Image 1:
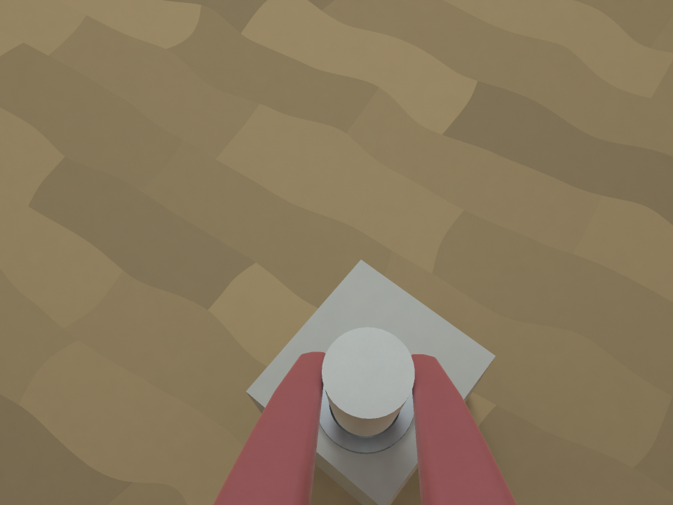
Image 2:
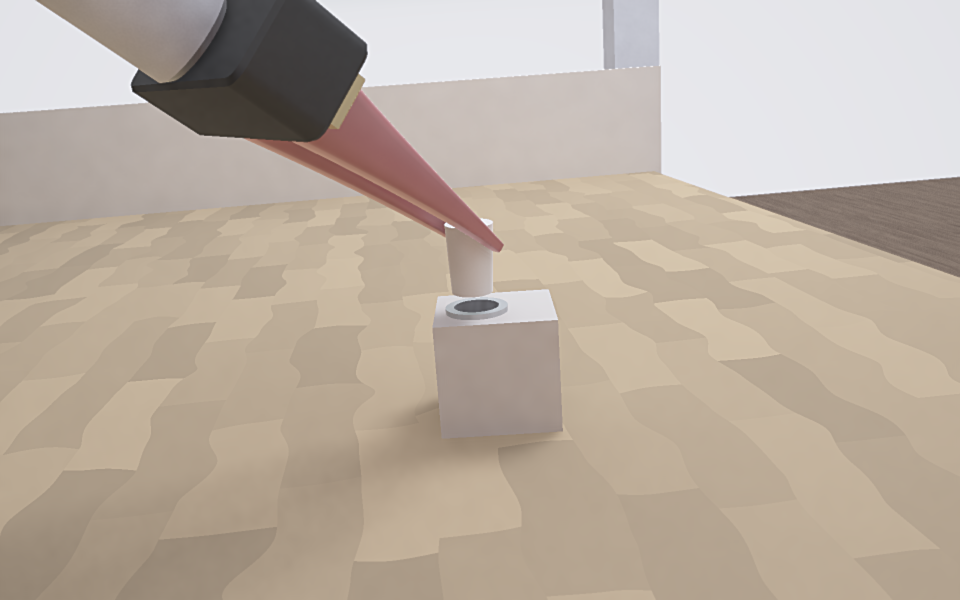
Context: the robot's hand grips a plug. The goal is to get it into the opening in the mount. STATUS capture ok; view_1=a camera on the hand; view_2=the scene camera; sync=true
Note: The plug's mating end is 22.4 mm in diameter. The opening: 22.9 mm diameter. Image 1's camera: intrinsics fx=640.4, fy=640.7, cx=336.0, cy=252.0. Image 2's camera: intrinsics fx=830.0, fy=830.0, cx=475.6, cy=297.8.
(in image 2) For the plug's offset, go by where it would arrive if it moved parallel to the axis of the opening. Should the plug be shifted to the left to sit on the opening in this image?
No

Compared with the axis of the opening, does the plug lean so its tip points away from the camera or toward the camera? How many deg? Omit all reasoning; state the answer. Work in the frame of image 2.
1° away

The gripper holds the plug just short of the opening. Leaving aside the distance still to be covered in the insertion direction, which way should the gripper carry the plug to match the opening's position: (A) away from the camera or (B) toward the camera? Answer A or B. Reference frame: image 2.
A

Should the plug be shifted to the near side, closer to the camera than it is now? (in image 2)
No
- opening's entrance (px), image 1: (364, 400)
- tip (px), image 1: (364, 401)
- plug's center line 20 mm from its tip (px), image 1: (366, 385)
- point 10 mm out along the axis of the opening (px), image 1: (364, 393)
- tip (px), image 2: (472, 291)
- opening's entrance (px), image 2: (476, 305)
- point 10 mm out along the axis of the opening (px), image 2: (475, 286)
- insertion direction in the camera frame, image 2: [0.07, 0.96, 0.27]
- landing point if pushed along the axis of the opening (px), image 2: (473, 306)
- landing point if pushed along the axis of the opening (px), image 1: (364, 407)
